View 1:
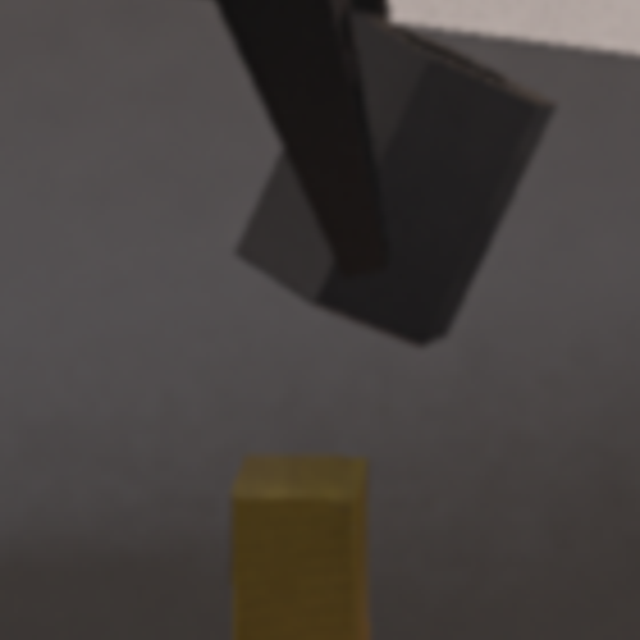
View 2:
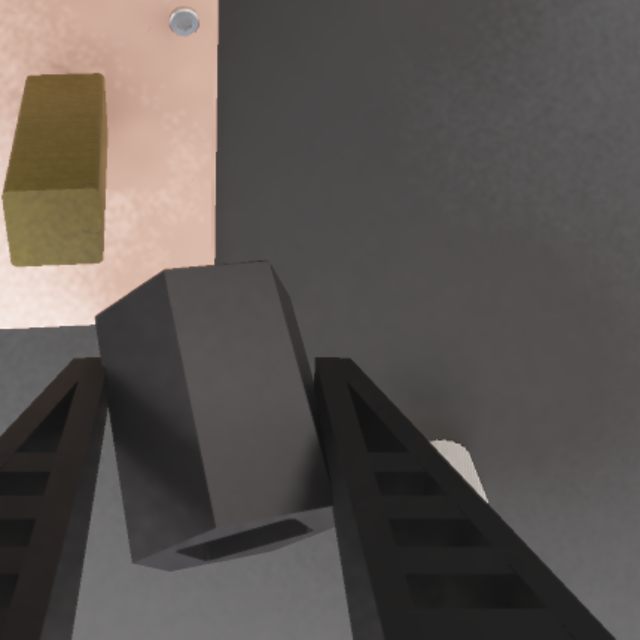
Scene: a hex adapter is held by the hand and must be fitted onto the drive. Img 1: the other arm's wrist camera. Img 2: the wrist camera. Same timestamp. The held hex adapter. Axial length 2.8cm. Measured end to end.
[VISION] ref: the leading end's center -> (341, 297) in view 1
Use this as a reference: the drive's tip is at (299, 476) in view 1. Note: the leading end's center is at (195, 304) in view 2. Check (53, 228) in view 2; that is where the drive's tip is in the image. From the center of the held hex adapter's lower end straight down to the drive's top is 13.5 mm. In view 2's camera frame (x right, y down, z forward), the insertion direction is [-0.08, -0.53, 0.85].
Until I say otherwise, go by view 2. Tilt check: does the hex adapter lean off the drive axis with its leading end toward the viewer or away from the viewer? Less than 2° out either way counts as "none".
toward

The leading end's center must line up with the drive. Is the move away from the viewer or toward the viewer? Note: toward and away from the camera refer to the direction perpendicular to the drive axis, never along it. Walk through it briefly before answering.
View 2: leading end at (195, 304), drive at (53, 228)
View 1: leading end at (341, 297), drive at (299, 476)
Let g be the gap along the axis, d the offset away from view 2's camera, and s the offset to the right in view 2
s ≈ 18.3 mm
In view 2 it looks 7.7 mm out along the axis: 0.61 g + 0.79 d - 0.1 s = 7.7
In view 1 it looks 18.8 mm out along the axis: 0.94 g - 0.06 d + 0.34 s = 18.8
Solving: g = 13.5 mm, d = 1.6 mm
Answer: toward

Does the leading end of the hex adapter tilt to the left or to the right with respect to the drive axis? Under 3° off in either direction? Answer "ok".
left

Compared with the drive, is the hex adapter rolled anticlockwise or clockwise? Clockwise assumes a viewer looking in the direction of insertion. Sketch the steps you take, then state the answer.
Across its leading end, its midline runs from (113, 330) to (279, 277)
Matched to the drive, that would run from (106, 319) to (280, 289)
So it's rolled about 20° anticlockwise
Answer: anticlockwise

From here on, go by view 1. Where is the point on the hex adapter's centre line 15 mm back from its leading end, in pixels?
(401, 169)

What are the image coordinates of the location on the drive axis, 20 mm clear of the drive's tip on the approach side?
(296, 285)

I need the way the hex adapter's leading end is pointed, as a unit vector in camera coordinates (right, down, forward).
[-0.43, 0.89, 0.15]

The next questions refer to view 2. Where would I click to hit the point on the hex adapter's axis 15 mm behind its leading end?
(221, 422)

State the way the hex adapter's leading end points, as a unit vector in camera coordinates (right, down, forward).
[-0.21, -0.82, 0.53]

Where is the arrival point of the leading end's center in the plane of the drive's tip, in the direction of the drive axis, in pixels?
(188, 237)

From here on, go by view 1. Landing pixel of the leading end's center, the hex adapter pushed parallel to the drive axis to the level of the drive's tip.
(342, 418)
